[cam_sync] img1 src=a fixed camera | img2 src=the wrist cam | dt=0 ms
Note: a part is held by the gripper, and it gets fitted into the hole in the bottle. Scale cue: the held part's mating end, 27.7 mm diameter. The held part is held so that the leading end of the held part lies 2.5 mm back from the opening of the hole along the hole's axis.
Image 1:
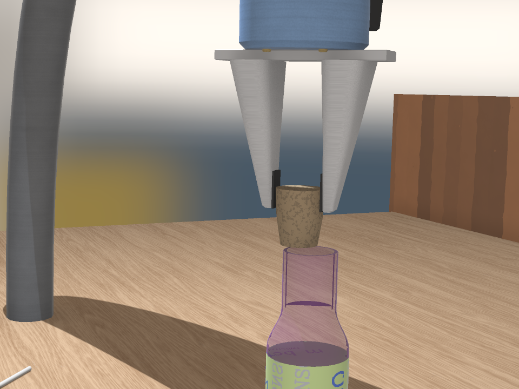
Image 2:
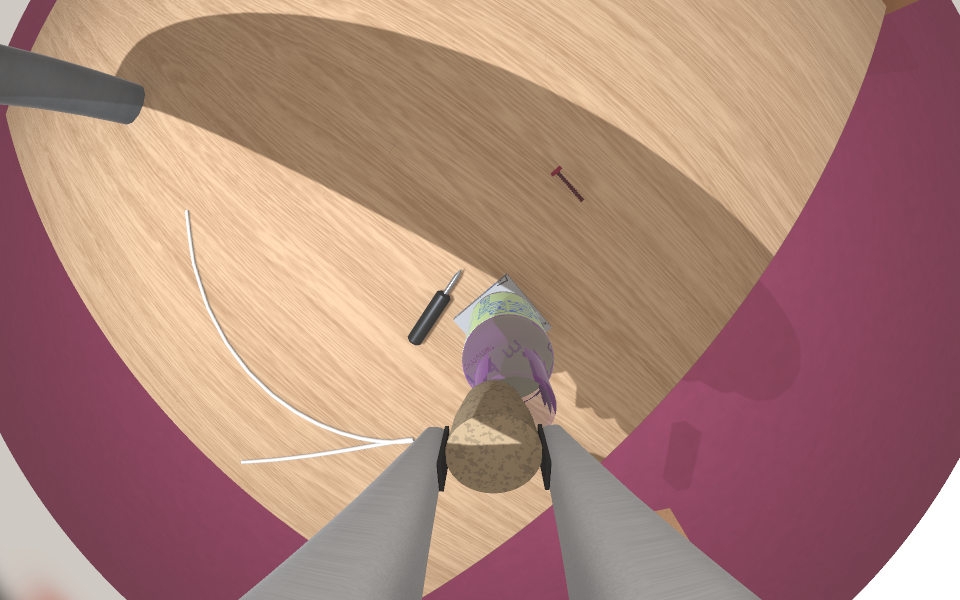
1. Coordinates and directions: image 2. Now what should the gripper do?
Shift the part 8.4 mm right and 3.3 mm farther from the camera. Then slide it straight in.

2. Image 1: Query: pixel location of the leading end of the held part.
(298, 244)

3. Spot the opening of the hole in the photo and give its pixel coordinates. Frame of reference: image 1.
(310, 250)

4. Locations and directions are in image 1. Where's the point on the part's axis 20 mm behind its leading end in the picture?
(299, 211)

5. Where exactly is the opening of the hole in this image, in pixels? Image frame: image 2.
(515, 410)

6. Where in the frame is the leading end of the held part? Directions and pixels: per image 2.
(493, 407)

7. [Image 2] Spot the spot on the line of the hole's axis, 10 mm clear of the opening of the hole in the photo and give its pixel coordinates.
(516, 422)

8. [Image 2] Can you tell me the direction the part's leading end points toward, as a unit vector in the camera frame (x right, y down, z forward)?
[0.02, -0.17, 0.98]

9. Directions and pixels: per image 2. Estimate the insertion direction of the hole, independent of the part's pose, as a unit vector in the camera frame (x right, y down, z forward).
[0.02, -0.17, 0.98]

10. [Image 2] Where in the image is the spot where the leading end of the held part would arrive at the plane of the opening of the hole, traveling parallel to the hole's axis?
(493, 404)

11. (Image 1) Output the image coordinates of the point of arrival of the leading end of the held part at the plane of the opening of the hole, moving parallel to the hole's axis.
(298, 248)

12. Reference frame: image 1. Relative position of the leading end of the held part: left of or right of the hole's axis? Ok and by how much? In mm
7.1 mm left

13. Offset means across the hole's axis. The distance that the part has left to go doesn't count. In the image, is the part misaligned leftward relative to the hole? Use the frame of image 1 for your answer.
Yes
